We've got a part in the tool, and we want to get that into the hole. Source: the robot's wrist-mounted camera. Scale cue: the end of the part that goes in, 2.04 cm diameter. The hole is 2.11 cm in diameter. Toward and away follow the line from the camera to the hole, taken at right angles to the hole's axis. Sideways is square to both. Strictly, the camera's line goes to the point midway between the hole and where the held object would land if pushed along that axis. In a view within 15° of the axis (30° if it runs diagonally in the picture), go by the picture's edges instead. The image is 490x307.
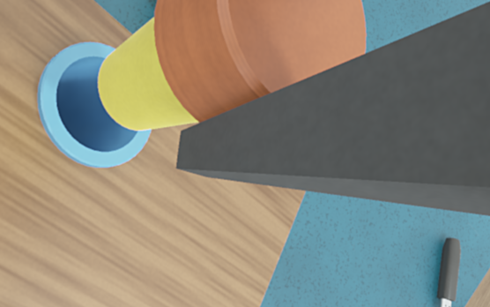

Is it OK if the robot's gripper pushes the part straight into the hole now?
Yes. It's lined up and straight, so guide it straight in.
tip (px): (135, 88)
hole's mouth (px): (101, 104)
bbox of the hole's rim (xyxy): [56, 56, 142, 152]
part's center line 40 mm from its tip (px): (276, 26)
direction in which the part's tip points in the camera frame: [-0.58, 0.04, 0.81]
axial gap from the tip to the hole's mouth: 15.1 mm
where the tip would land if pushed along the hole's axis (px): (101, 104)
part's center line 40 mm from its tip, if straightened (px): (276, 26)
